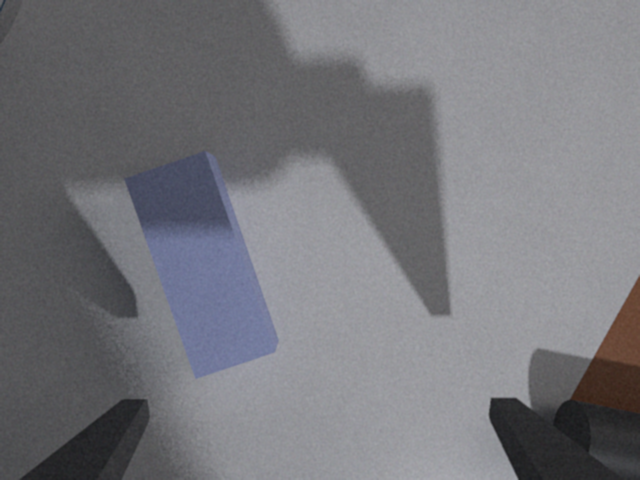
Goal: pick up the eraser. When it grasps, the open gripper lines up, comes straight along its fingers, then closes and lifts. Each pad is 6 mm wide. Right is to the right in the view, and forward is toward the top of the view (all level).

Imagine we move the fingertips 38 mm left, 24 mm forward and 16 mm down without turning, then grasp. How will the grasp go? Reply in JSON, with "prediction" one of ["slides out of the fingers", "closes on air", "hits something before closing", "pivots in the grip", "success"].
{"prediction": "success"}
